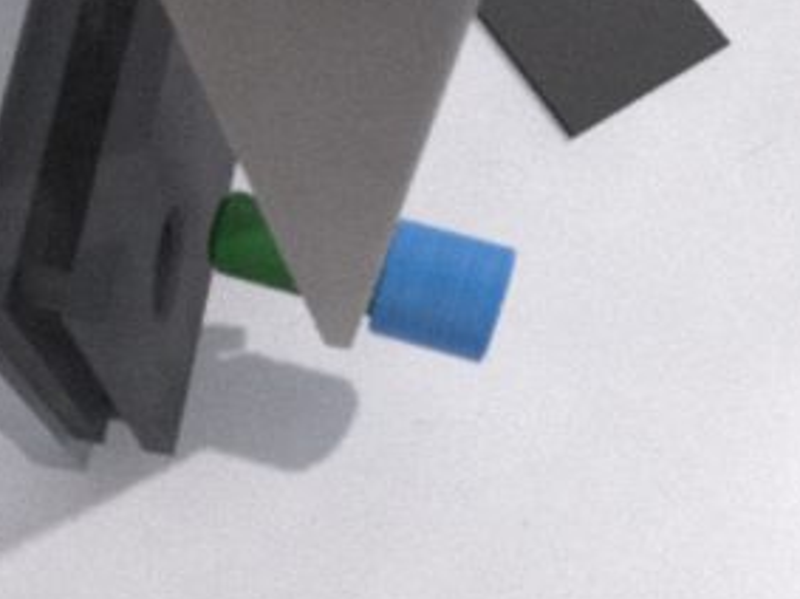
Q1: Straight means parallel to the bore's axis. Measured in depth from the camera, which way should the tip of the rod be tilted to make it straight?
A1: Toward the camera

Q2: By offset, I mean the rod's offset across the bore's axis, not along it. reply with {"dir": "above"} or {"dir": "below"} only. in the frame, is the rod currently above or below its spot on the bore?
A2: {"dir": "above"}

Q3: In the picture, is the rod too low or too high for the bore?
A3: It's too high in the picture.

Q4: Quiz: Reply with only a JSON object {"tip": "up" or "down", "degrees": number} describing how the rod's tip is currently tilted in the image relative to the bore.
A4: {"tip": "up", "degrees": 6}

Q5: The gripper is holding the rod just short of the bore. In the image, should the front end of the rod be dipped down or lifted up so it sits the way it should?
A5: down

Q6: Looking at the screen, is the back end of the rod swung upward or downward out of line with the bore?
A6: downward

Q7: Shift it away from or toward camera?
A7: Toward

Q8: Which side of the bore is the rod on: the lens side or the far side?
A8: the far side
